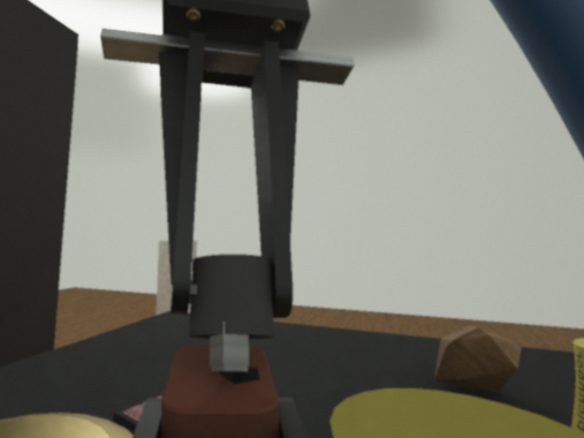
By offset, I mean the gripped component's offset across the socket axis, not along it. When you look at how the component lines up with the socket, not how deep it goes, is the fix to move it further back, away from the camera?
Yes
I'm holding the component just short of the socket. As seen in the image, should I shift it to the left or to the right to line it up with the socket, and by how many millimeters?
To the right, 2.5 mm
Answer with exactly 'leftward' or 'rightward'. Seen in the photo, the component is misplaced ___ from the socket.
leftward
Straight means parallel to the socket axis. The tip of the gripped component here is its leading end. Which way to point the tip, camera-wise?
Away from the camera.
